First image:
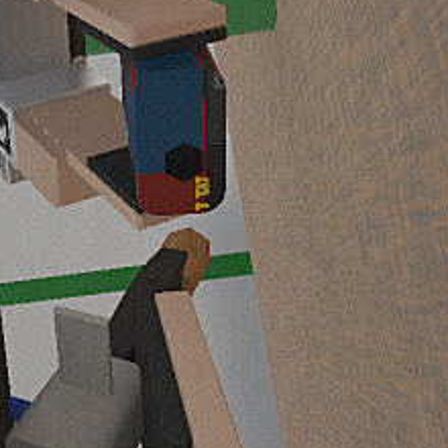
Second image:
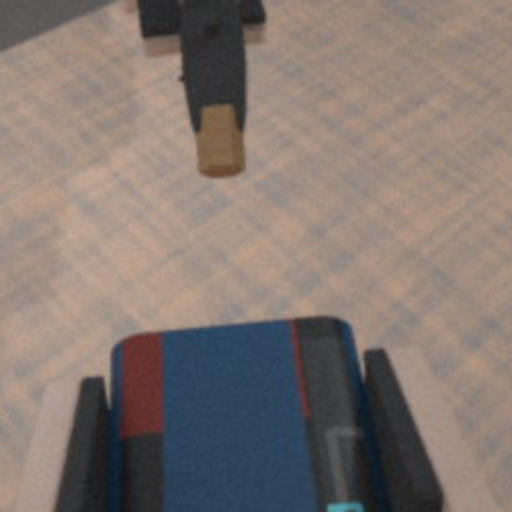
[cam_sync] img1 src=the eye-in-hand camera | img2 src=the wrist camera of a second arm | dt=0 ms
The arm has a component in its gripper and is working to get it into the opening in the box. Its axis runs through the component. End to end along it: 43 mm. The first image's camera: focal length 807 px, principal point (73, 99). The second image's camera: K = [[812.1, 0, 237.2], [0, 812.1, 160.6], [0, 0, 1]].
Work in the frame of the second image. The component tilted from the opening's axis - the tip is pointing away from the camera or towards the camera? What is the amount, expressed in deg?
away, 27°
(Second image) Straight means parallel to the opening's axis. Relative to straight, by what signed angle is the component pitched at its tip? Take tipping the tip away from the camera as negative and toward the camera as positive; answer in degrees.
-27°
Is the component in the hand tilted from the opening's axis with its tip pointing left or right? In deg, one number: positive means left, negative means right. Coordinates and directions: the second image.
2
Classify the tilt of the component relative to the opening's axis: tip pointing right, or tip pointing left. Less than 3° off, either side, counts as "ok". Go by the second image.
ok
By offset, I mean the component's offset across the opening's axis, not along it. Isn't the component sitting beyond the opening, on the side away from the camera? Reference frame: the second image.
No
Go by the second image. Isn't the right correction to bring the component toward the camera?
No
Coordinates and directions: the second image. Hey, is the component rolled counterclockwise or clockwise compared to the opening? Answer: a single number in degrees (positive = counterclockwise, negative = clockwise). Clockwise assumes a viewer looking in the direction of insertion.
0
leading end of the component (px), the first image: (190, 246)
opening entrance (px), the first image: (184, 162)
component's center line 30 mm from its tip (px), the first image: (103, 396)
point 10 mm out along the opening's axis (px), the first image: (193, 191)
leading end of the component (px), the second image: (222, 171)
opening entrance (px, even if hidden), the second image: (262, 360)
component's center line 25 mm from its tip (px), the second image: (210, 15)
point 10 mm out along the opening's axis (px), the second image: (254, 292)
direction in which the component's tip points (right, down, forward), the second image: [0.08, 0.94, -0.32]
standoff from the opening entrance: 29.1 mm
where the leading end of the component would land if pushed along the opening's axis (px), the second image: (239, 348)
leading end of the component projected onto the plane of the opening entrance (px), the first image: (165, 150)
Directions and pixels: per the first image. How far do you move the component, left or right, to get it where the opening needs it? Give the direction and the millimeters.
2.6 mm right
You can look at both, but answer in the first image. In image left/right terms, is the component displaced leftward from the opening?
Yes
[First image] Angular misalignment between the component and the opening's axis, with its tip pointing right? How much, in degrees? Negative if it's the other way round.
26
